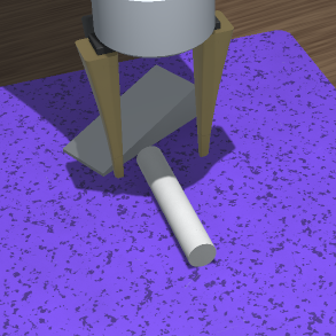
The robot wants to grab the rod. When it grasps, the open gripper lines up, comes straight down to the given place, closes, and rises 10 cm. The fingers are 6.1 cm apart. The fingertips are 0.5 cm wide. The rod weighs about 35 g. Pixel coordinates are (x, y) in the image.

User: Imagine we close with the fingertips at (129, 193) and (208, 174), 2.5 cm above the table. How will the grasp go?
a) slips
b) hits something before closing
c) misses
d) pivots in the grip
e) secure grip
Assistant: c
